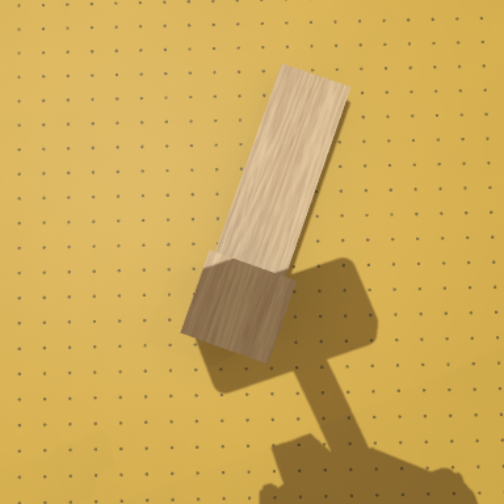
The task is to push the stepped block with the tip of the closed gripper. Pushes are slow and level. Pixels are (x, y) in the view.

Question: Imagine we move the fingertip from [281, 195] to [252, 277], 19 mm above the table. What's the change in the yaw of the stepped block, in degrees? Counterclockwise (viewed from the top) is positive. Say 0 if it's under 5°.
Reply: 0
